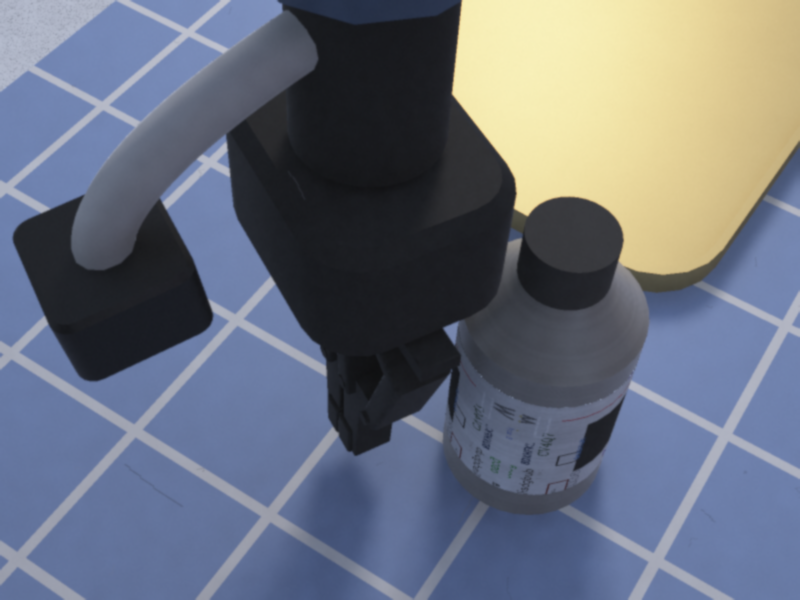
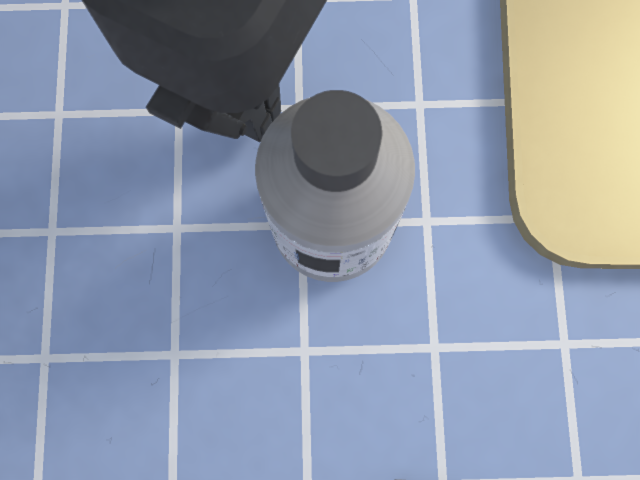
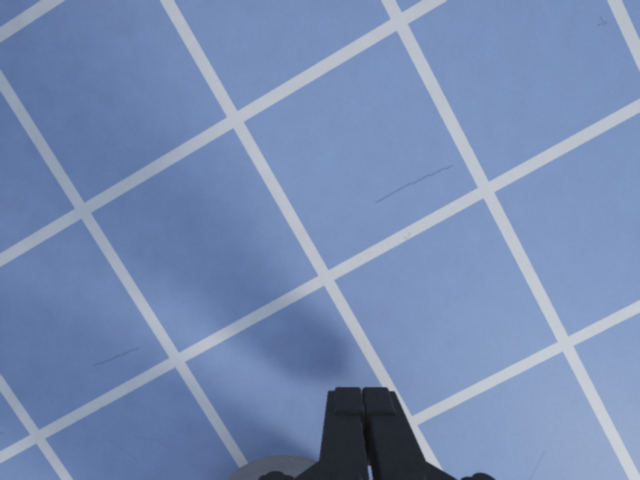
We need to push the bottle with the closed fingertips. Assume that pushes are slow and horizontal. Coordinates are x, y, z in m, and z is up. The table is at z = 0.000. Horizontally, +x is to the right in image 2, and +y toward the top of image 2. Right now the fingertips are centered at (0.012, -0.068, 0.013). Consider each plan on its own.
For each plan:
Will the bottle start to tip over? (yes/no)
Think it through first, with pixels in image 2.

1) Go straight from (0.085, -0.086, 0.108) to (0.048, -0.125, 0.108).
Center of mass: (333, 193)
Path: (452, 57) to (341, 173)
The push is 0.108 m up, and the edge of the base is 0.028 m past the center of mass.
Tipping takes table friction over about 0.3, and most tables have more.
Answer: yes

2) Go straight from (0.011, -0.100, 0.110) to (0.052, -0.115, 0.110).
Center of mass: (333, 193)
Path: (224, 96) to (353, 141)
The push is 0.110 m up, and the edge of the base is 0.028 m past the center of mass.
Tipping takes table friction over about 0.3, and most tables have more.
Answer: yes

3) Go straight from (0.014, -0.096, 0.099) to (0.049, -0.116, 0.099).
Center of mass: (333, 193)
Path: (237, 97) to (342, 155)
The push is 0.099 m up, and the edge of the base is 0.028 m past the center of mass.
Tipping takes table friction over about 0.3, and most tables have more.
Answer: yes

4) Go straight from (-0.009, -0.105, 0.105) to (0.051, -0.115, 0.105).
Center of mass: (333, 193)
Path: (163, 115) to (348, 146)
The push is 0.105 m up, and the edge of the base is 0.028 m past the center of mass.
Tipping takes table friction over about 0.3, and most tables have more.
Answer: yes
